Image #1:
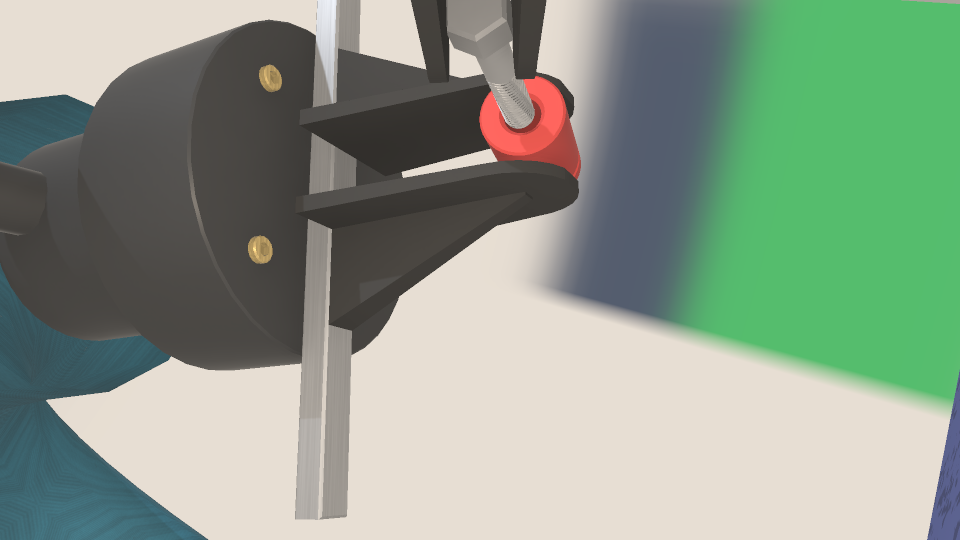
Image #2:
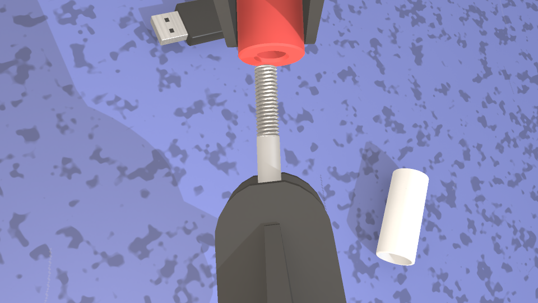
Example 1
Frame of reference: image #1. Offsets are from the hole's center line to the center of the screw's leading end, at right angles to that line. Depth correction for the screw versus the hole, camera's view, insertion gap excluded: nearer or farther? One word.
farther
